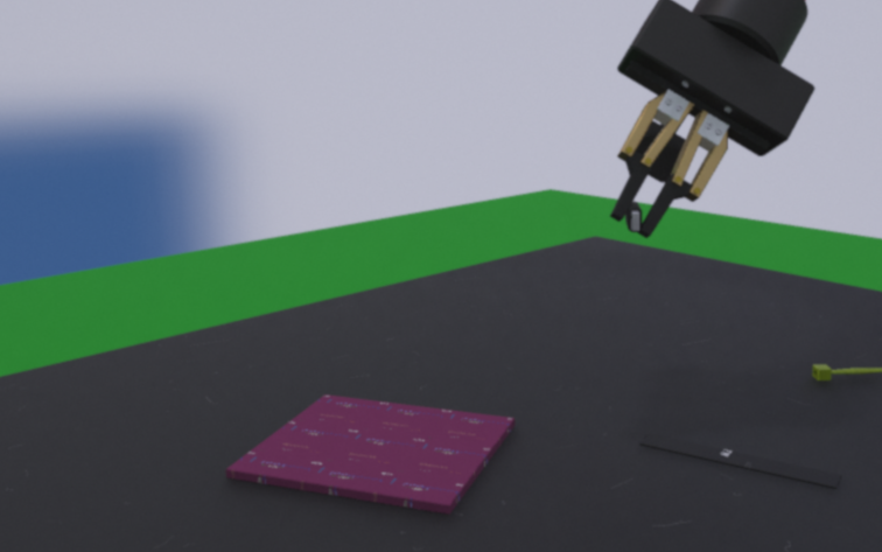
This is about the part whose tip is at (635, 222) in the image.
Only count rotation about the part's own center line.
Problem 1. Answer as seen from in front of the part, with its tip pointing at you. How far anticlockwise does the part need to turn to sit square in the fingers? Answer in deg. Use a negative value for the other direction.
-31

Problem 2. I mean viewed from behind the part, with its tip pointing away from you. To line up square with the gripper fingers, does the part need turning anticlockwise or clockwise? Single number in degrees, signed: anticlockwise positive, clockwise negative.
31

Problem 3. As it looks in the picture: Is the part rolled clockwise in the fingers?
no

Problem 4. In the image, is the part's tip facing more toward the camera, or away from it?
toward

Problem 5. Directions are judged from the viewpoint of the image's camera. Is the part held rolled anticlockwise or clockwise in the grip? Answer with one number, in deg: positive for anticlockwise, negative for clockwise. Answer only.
31
